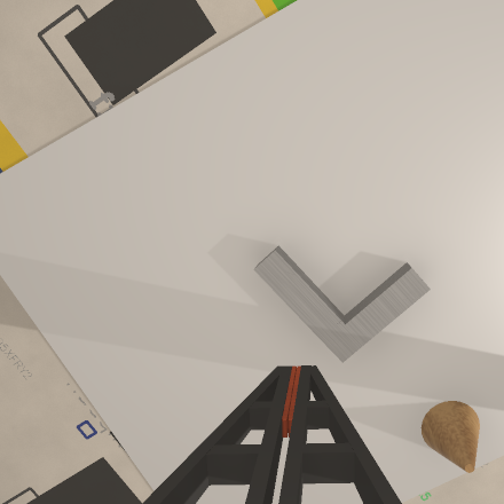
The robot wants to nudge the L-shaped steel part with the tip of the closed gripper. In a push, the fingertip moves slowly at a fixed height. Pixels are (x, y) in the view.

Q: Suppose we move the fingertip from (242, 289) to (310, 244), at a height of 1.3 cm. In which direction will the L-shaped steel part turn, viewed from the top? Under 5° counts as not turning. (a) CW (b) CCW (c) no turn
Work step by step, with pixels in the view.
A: In the view, it goes mostly right.
The center of mass is at (340, 303).
The push's line passes above the center of mass.
Pushing right, above the center of mass, turns it clockwise.
Answer: a
